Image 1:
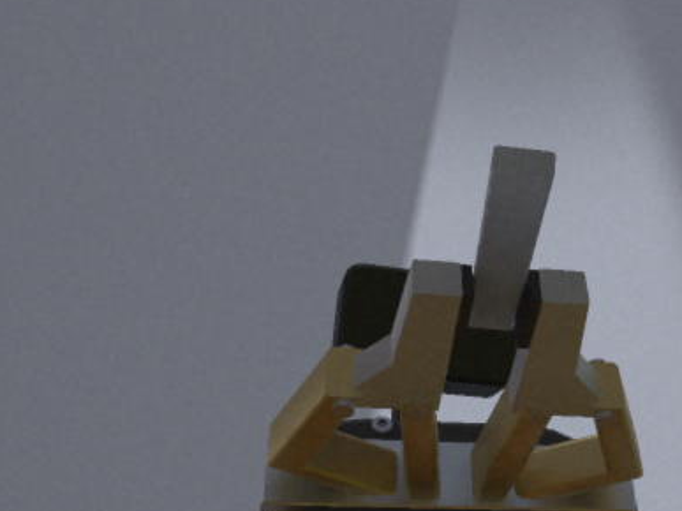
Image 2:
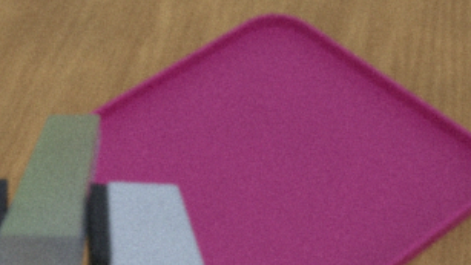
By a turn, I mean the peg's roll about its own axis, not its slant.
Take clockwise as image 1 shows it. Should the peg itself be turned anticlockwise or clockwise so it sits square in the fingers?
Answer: Anticlockwise
